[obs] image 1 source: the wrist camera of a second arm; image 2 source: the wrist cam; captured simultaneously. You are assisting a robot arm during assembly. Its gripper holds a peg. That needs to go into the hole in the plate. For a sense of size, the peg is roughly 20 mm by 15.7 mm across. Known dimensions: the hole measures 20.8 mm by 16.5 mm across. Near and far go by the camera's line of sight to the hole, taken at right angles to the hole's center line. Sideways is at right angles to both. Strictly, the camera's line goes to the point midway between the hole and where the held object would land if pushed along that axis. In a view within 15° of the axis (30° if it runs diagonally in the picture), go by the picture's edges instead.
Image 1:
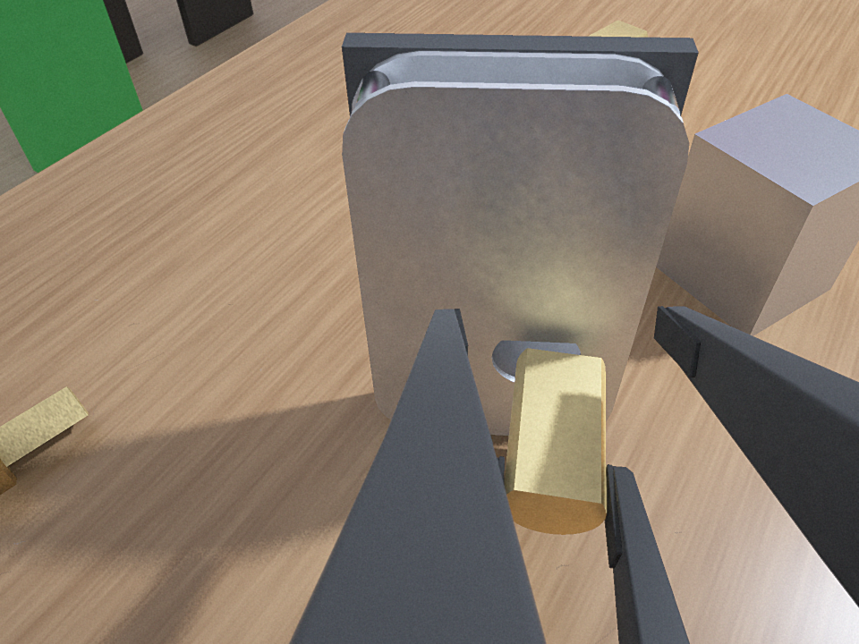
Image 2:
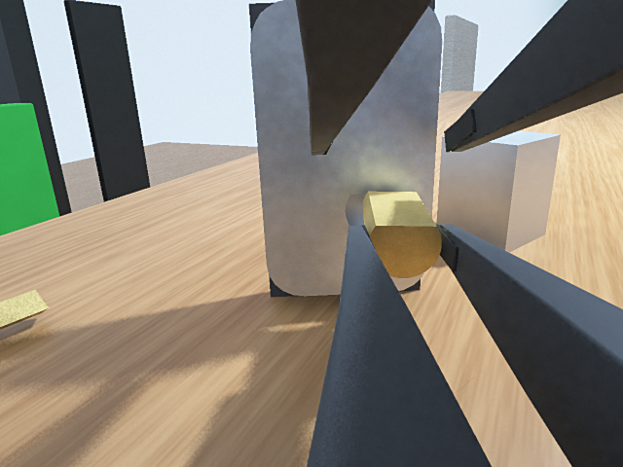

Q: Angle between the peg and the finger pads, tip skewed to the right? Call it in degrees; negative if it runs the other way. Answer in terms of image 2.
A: 5

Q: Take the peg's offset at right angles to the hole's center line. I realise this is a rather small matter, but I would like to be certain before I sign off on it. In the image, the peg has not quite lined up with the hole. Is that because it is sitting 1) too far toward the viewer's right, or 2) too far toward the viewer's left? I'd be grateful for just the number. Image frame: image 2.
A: 1

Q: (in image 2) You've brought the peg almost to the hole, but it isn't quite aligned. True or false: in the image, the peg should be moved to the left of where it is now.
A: True

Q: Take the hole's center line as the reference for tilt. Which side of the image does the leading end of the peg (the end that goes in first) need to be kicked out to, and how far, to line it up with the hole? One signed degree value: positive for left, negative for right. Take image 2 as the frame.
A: 4°

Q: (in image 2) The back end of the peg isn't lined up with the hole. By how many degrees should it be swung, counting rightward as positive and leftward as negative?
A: +4°

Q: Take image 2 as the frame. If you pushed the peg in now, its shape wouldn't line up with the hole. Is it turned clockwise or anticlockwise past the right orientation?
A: It's turned clockwise past it.

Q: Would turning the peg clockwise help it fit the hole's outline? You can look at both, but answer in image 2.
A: No.
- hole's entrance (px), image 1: (536, 358)
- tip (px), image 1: (560, 368)
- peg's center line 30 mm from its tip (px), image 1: (554, 485)
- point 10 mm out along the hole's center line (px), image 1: (537, 392)
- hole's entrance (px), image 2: (374, 209)
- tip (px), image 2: (391, 207)
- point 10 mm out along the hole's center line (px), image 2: (378, 218)
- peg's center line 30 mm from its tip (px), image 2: (402, 238)
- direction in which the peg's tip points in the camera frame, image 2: [0.05, -0.35, 0.94]
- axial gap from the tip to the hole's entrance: 4.3 mm
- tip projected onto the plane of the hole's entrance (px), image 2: (388, 204)
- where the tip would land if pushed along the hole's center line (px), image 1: (559, 354)

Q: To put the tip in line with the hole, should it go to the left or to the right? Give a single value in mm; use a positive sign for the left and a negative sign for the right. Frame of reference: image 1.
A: 5.4

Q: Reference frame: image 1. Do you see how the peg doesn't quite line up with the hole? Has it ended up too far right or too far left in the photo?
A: It's ended up too far right.
